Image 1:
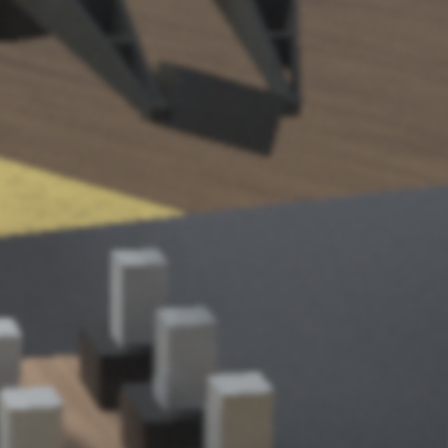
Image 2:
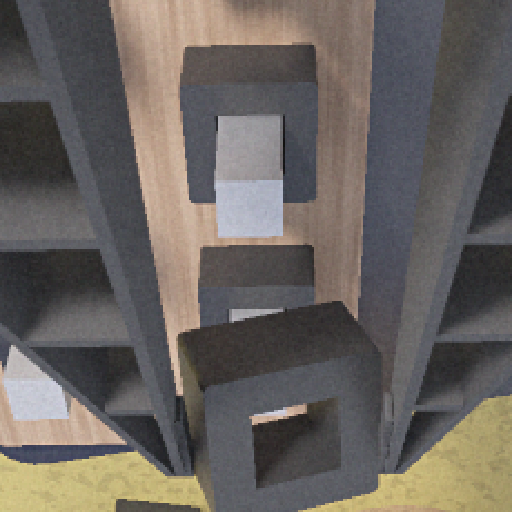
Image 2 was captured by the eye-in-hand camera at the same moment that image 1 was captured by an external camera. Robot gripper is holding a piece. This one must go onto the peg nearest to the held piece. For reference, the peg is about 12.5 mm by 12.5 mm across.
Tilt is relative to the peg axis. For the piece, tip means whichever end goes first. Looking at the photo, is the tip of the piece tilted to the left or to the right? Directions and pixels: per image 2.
To the left.
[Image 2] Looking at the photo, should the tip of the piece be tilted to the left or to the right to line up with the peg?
To the right.
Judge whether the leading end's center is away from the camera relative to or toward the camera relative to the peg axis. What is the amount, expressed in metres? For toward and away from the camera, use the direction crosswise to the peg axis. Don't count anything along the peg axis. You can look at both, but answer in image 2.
0.0019 m away
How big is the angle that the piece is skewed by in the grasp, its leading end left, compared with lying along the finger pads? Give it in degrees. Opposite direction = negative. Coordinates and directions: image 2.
18
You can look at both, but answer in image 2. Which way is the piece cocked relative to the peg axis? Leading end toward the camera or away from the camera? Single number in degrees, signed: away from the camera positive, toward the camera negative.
11
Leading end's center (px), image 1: (204, 139)
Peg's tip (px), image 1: (186, 316)
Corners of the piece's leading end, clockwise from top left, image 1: (139, 120), (238, 149), (271, 159), (168, 129)
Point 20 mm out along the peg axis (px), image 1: (188, 239)
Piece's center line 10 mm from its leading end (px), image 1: (215, 100)
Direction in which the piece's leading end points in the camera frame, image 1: [-0.28, 0.96, -0.06]
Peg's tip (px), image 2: (249, 209)
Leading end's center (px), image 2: (265, 387)
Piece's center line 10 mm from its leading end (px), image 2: (284, 421)
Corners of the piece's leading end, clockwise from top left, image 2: (174, 331), (343, 297), (343, 435), (191, 471)
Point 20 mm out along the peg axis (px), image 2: (248, 275)
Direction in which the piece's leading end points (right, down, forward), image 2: [-0.32, -0.59, 0.74]
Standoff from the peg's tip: 0.0462 m
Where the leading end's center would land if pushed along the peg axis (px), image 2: (265, 218)
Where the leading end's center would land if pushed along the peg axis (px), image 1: (200, 317)
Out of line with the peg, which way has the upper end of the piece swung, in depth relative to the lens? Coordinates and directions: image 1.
Away from the lens
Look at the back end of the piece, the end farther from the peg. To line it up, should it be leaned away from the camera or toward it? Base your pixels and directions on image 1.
Toward it
